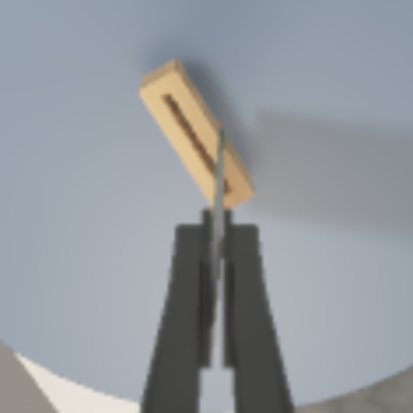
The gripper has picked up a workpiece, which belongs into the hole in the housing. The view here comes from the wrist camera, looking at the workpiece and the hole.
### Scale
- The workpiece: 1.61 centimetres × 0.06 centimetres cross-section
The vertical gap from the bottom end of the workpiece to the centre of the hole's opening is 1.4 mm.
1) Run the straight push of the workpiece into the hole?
No. Turn the workpiece 35 degrees anticlockwise, as seen from its back end. Move the workpiece 2.9 mm to the left and 3.9 mm toward the viewer. Then guide it straight in.
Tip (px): x=217, y=174
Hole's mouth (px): x=197, y=144
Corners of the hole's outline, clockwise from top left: x=162, y=97, x=169, y=93, x=231, y=190, x=224, y=194
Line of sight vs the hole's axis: 19 degrees
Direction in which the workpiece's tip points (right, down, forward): [0.00, -0.33, 0.95]
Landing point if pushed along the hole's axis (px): x=217, y=171
